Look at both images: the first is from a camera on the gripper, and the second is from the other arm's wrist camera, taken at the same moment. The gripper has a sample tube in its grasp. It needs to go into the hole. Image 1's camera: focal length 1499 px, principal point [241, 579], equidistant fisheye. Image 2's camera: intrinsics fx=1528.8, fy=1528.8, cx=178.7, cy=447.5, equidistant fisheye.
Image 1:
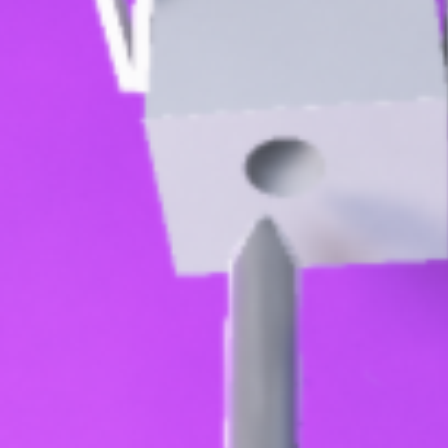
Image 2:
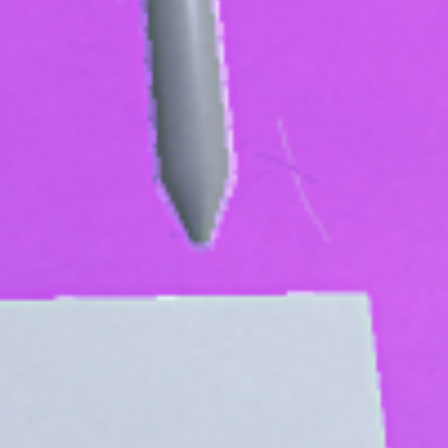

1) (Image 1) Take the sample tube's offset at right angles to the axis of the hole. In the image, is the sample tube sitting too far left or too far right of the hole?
Left
